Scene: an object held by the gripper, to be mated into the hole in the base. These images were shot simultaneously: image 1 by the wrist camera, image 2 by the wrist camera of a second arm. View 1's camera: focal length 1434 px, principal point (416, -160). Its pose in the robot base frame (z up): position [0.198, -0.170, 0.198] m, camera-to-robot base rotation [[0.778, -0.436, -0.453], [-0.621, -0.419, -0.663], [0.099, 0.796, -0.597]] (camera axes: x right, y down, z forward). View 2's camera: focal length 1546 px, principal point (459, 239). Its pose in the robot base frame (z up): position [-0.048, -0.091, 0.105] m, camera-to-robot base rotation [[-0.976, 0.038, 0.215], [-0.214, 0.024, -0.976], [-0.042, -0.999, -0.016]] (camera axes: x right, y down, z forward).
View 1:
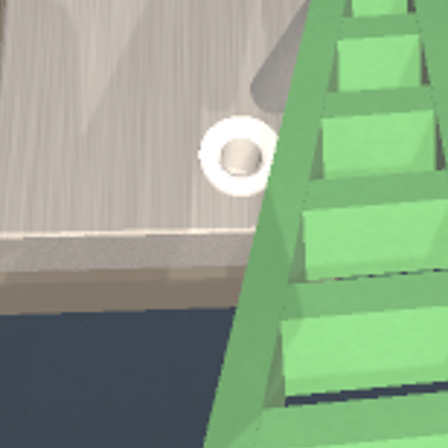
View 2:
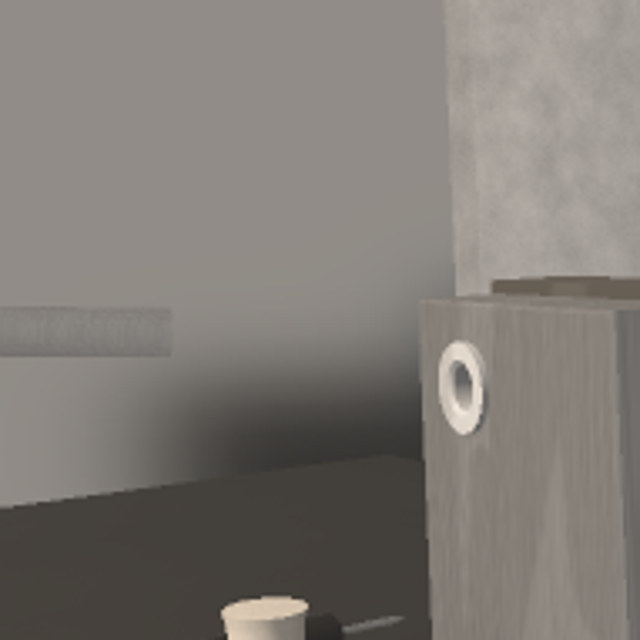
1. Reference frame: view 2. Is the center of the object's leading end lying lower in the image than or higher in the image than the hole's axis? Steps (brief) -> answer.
Tip at (169, 333), hole at (459, 387)
Gap along the axis ≈ 53.9 mm
Pushed straight in, it lands at (456, 311)
Its miss has a component of 76.6 px up in the image
Scale that way ≈ 5.53 px/mm
Offset = 76.6 / 5.53 = 13.9 mm
=> higher

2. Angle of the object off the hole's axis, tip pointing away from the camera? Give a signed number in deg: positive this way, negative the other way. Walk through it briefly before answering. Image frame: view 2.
If it were straight, the object would be seen about 73° from end-on
It's seen about 82° from end-on
Its back end leans 82 - 73 = 9° farther from the camera, so its tip points closer to the camera
=> -9

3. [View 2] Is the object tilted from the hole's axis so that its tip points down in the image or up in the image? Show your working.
Tip at (169, 333)
20 mm back along its center line: (45, 331)
If it were straight, that would be at (48, 342)
The difference has a component of 11.6 px up in the image
At about 6.26 px/mm, that's 11.6 / 6.26 = 1.9 mm
Its back end leans asin(1.9 / 20) = 5° that way, so its tip points down in the image
=> down
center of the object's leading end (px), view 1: (273, 91)
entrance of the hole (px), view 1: (241, 154)
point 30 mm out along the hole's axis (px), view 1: (256, 84)
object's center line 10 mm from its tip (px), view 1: (290, 67)
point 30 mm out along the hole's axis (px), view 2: (307, 403)
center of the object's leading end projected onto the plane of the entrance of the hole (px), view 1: (243, 220)

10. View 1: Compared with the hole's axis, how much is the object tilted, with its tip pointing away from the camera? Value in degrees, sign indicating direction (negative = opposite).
+2
